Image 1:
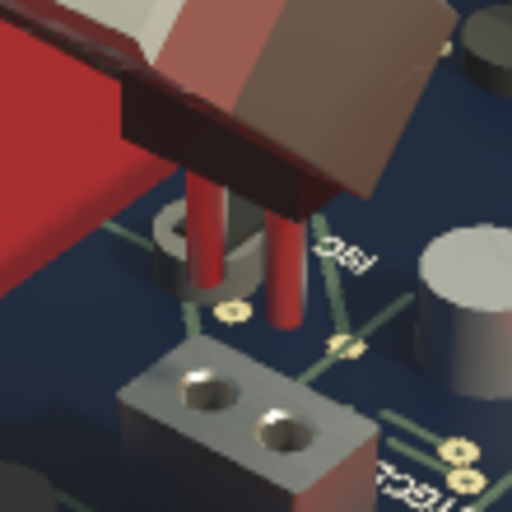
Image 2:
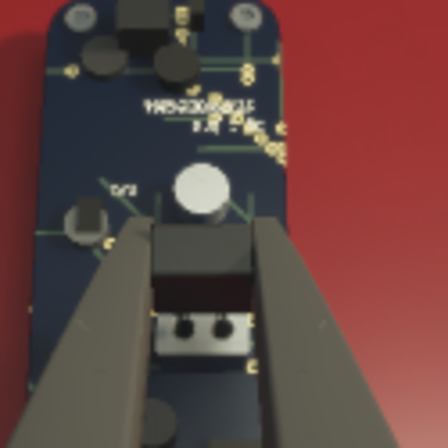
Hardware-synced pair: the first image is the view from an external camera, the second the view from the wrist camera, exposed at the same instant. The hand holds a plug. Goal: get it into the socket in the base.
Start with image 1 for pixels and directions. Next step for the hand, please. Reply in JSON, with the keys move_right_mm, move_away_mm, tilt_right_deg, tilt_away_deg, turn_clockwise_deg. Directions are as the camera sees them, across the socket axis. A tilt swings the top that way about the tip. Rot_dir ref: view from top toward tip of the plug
{"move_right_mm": 0.3, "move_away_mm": 0.3, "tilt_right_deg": 0, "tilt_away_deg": 0, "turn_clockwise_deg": 0}
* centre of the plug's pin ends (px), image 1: [244, 296]
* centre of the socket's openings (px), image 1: [247, 411]
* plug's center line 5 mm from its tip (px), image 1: [245, 217]
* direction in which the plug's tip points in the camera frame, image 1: [0.05, 0.86, 0.52]
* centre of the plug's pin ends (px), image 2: [202, 313]
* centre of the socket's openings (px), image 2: [202, 328]
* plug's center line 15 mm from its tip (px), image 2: [202, 274]
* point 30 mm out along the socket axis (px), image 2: [202, 249]
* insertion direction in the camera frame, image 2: [0.02, 0.38, 0.93]
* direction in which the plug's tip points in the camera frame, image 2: [0.03, 0.38, 0.93]
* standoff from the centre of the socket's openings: 7.7 mm
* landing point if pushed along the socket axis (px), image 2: [202, 330]
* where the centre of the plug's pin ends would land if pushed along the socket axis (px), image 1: [242, 414]

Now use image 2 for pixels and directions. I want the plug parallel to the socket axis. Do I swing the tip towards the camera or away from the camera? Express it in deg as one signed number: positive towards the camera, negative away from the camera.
0
